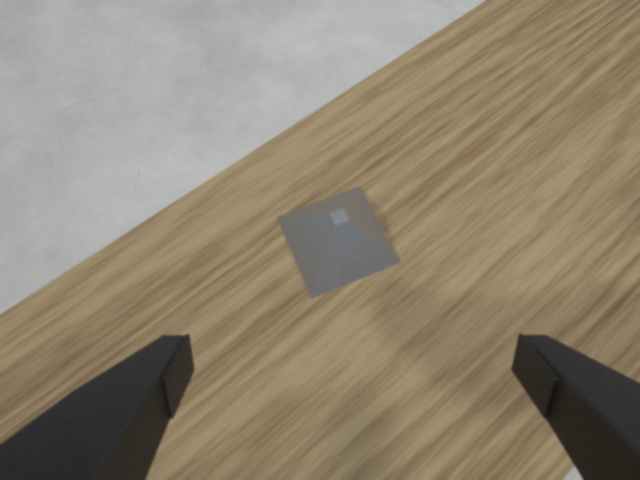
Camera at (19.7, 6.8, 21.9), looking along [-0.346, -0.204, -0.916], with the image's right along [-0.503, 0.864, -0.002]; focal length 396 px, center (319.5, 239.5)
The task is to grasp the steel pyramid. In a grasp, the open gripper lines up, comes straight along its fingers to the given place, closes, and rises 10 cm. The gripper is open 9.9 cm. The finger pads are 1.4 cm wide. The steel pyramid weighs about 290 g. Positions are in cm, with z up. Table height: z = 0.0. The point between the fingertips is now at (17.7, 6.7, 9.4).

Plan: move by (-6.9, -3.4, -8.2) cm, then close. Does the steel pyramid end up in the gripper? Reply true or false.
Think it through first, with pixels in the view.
Open fingertips: (261, 235) and (433, 235)
Their height above the table: 1.2 cm
Way in: clear.
The fingers overlap it by 1.5 cm from their tips.
They meet a corner or a slope.
That's too steep for friction to hold.
Answer: false

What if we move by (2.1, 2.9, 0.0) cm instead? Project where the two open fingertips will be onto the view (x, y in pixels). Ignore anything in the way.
(230, 475) and (592, 475)

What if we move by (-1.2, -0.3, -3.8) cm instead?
(231, 334) and (474, 334)

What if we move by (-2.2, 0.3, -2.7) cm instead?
(254, 314) and (510, 314)

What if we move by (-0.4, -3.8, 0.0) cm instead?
(109, 282) and (408, 281)
